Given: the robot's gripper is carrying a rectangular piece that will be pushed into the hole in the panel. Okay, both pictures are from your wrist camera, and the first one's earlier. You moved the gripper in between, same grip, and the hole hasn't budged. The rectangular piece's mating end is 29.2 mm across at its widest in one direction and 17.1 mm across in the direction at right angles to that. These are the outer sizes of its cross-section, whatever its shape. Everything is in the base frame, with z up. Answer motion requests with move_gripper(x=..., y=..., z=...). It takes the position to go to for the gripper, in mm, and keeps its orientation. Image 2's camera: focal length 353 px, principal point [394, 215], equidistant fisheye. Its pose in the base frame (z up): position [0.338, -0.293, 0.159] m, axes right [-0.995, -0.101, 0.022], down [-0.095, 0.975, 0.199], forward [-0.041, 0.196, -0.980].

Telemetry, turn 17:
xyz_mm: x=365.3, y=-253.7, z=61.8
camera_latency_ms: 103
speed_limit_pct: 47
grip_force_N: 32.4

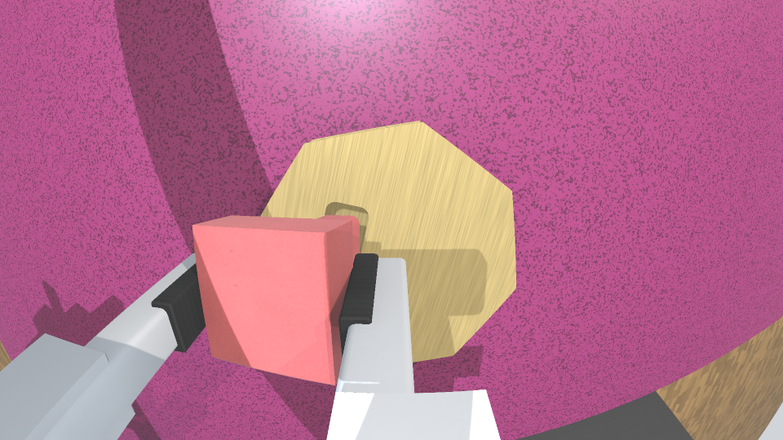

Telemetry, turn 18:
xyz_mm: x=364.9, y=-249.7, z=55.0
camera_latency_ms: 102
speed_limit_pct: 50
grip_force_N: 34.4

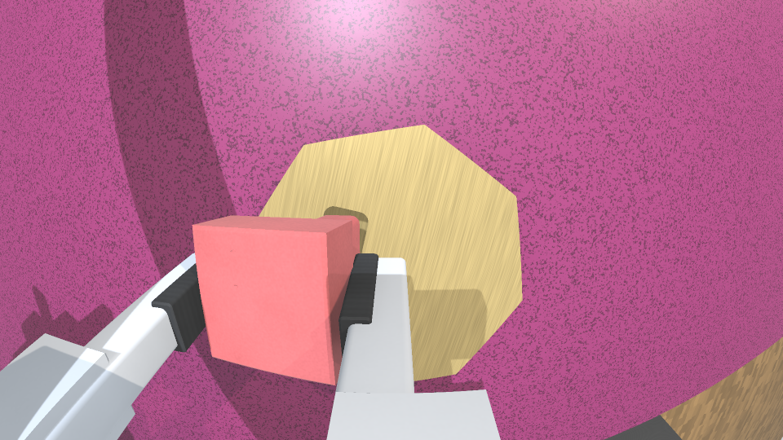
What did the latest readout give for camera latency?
102 ms
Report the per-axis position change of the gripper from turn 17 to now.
x=-0.4, y=4.0, z=-6.8
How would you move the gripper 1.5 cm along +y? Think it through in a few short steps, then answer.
Now at x=364.9, y=-249.7, z=55.0
Move by x=0.0, y=15.0, z=0.0
x: 364.9 + 0.0 = 364.9
y: -249.7 + 15.0 = -234.7
z: 55.0 + 0.0 = 55.0
Final answer: move_gripper(x=364.9, y=-234.7, z=55.0)
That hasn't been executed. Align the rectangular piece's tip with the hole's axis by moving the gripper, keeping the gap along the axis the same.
move_gripper(x=365.8, y=-250.7, z=55.0)
